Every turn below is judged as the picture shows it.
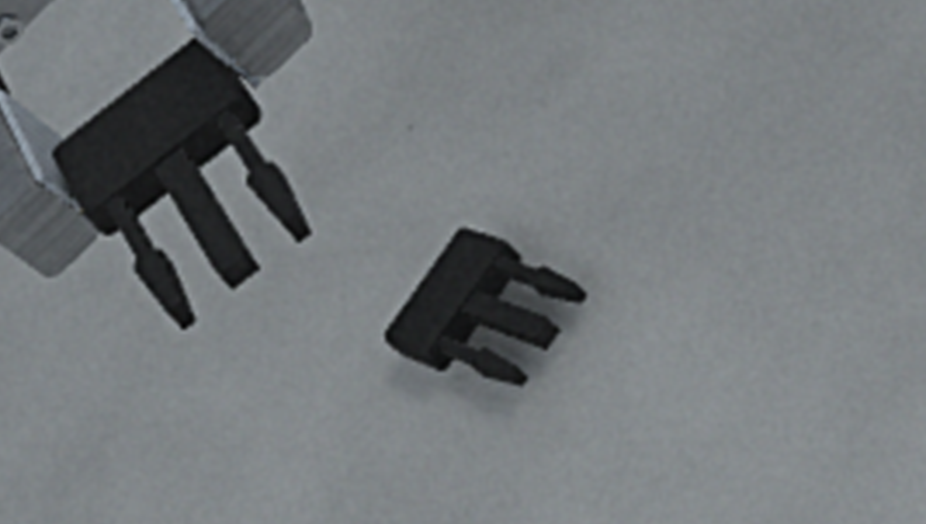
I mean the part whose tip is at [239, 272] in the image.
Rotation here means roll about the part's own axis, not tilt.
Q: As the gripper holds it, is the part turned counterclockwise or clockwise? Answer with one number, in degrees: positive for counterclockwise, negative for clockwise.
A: -8

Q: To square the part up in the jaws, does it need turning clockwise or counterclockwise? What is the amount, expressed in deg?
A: 8° counterclockwise
